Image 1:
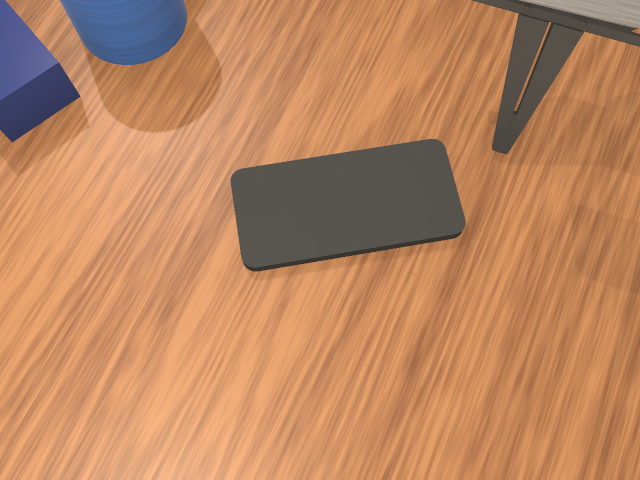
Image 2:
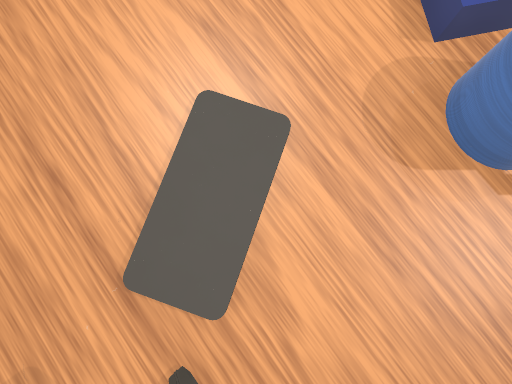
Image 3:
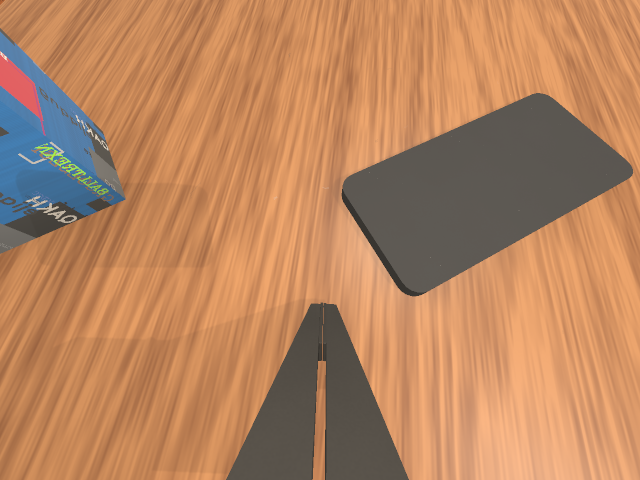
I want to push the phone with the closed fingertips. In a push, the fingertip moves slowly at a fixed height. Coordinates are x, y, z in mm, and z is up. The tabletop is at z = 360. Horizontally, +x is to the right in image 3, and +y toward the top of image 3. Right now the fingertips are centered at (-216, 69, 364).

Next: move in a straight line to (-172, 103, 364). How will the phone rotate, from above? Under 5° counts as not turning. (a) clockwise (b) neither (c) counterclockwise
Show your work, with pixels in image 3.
The push goes from (323, 310) to (410, 241).
In image 3, it goes mostly right.
The center of mass is at (484, 181).
The push's line passes through the center of mass.
Pushing right, through the center of mass, slides it with almost no turn.
Answer: b

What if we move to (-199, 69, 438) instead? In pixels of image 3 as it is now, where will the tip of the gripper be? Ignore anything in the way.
(408, 258)

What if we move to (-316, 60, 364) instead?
(101, 330)

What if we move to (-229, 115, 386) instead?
(295, 198)
